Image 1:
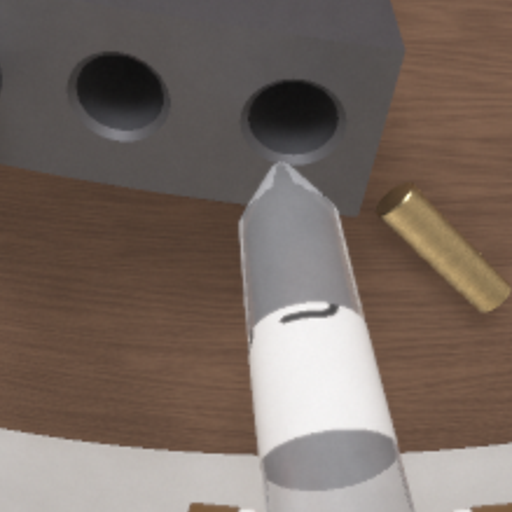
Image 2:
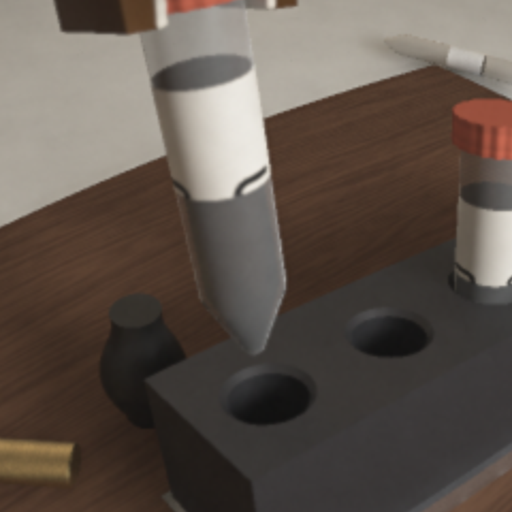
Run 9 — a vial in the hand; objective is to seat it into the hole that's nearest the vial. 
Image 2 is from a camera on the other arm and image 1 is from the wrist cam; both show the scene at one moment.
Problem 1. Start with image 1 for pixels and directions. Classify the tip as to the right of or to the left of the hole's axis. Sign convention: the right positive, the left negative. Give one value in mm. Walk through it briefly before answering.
Tip at (281, 171), hole at (293, 124)
Gap along the axis ≈ 9.3 mm
Pushed straight in, it lands at (281, 146)
Its miss has a component of 11.9 px to the left
Scale that way ≈ 4.28 px/mm
Offset = 11.9 / 4.28 = 2.8 mm
Answer: -2.8
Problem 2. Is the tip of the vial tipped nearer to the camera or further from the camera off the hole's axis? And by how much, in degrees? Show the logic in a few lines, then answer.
If it were straight, the vial would be seen about 40° from end-on
It's seen about 38° from end-on
Its rear end leans 40 - 38 = 2° nearer to the camera, so its tip points further from the camera
Answer: Further, 2°
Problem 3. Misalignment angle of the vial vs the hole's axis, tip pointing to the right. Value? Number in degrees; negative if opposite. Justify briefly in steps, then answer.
Tip at (281, 171)
50 mm back along its center line: (309, 348)
If it were straight, that would be at (282, 354)
The difference has a component of 27.2 px to the right
At about 5.91 px/mm, that's 27.2 / 5.91 = 4.6 mm
Its rear end leans asin(4.6 / 50) = 5° that way, so its tip points to the left
Answer: -5
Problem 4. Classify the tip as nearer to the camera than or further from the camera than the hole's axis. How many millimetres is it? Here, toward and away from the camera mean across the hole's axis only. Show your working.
Image 1: tip at (281, 171), hole at (293, 124)
Image 2: tip at (253, 348), hole at (267, 392)
Let g be the gap along the axis, d the offset away from image 1's camera, and s the offset to the right in image 1
s ≈ -2.8 mm
In image 1 it looks 10.7 mm out along the axis: 0.59 g + 0.81 d + 0.01 s = 10.7
In image 2 it looks -2.2 mm across the axis (right is positive): -0.65 d - 0.76 s = -2.2
Solving: g = 9.0 mm, d = 6.7 mm
Answer: Further, 6.7 mm
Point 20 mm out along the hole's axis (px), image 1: (294, 180)
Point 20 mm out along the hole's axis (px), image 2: (260, 326)
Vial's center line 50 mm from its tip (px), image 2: (220, 170)
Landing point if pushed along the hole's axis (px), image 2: (257, 377)
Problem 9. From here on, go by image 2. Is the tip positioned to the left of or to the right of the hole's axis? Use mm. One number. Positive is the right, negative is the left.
-2.2
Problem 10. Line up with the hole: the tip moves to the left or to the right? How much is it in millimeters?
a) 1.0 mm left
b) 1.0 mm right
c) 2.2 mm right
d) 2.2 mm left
c
